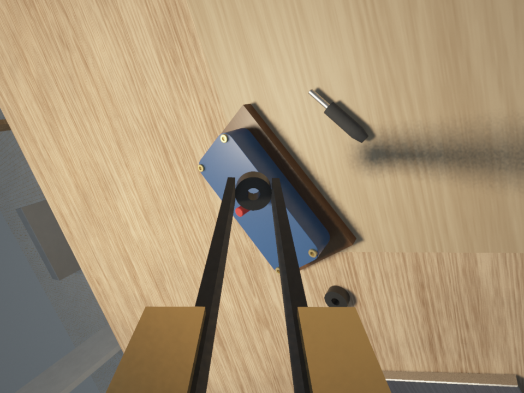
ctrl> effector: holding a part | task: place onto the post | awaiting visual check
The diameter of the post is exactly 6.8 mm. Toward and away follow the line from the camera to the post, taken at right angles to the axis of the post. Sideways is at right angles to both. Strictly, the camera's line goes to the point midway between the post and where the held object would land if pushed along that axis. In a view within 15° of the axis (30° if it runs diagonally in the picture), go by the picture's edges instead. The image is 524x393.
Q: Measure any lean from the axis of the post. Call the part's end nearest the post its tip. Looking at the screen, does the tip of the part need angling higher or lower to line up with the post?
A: Lower
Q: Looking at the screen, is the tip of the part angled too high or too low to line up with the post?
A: Too high
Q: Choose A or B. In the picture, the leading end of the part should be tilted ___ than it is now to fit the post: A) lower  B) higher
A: A
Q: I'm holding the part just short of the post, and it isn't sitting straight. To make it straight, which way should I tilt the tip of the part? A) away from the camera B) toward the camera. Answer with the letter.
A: B
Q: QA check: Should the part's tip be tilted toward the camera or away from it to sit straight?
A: The tip should be tilted 27° toward the camera.
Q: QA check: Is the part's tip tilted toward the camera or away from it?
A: The tip is tilted 27° away from the camera.
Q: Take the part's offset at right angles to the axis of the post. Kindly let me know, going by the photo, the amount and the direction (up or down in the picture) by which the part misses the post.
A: Up, 8.4 mm
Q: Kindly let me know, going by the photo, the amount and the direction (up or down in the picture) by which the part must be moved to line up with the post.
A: Down, 8.4 mm
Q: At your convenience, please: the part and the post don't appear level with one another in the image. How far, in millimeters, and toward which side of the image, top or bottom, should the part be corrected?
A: Toward the bottom, 8.4 mm
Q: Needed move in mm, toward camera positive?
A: -33.5 mm
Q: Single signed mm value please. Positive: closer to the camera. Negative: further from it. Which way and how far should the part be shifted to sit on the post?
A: -33.5
